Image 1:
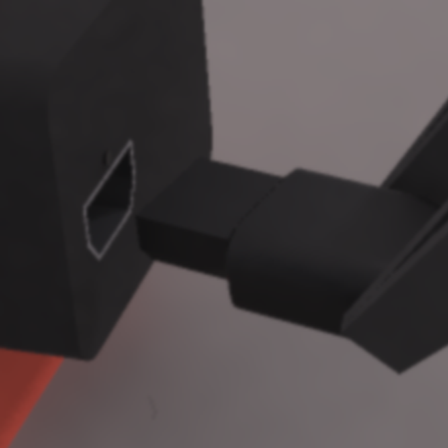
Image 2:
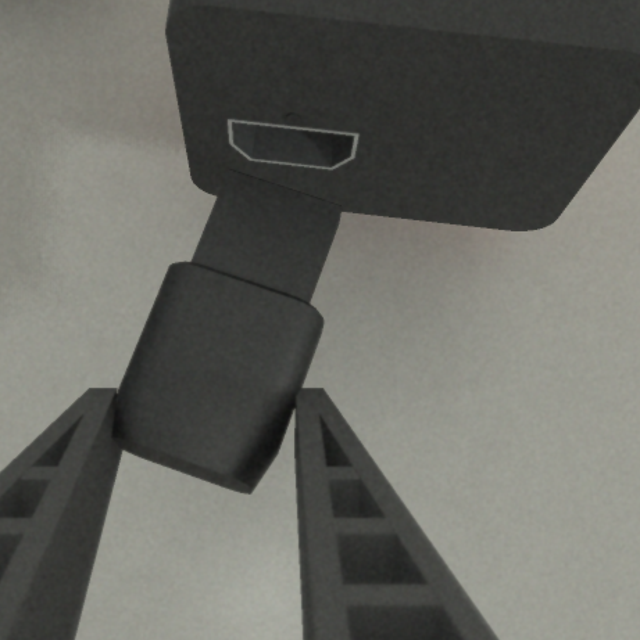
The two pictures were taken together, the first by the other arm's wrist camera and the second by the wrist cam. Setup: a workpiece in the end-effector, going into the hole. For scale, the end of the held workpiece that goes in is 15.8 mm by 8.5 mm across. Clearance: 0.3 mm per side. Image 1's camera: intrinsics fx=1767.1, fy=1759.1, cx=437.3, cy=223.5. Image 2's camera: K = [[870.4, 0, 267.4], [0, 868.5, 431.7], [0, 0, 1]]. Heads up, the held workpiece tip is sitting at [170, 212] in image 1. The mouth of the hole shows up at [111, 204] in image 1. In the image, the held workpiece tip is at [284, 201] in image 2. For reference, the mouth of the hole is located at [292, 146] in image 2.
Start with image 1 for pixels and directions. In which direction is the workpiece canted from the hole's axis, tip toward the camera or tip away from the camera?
Away
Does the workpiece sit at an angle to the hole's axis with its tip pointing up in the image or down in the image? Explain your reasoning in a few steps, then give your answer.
Tip at [170, 212]
30 mm back along its center line: [372, 263]
If it were straight, that would be at [390, 239]
The difference has a component of 25.2 px down in the image
At about 7.77 px/mm, that's 25.2 / 7.77 = 3.2 mm
Its tail end leans asin(3.2 / 30) = 6° that way, so its tip points up in the image
=> Up
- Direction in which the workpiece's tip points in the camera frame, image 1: [-0.91, -0.22, 0.36]
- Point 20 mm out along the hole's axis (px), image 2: [274, 283]
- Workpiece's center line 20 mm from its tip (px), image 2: [233, 333]
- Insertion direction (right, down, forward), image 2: [0.12, -0.97, 0.20]
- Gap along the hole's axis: 8.2 mm
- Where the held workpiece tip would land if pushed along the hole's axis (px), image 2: [292, 146]
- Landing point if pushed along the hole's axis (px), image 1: [111, 204]
